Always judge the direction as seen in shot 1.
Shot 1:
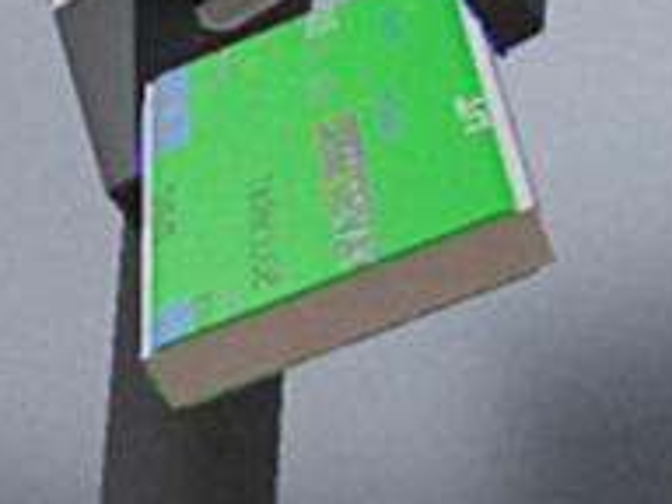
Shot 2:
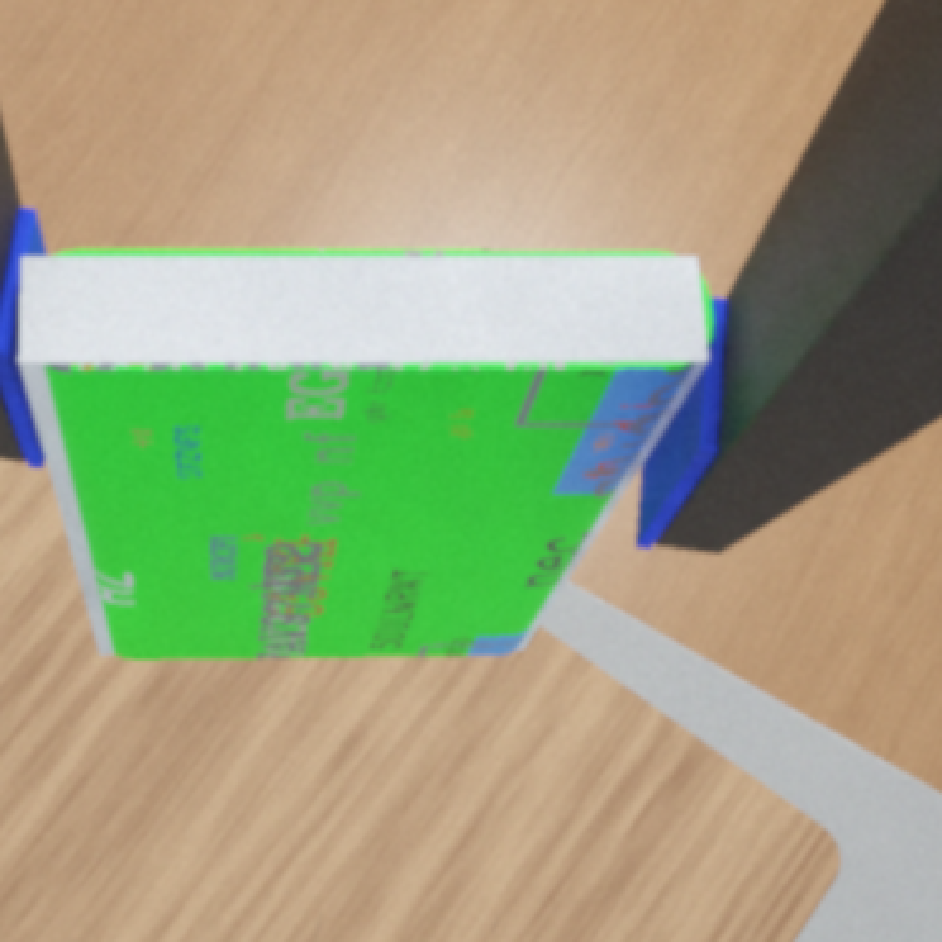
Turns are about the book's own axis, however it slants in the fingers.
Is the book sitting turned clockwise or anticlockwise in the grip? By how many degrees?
clockwise, 9°
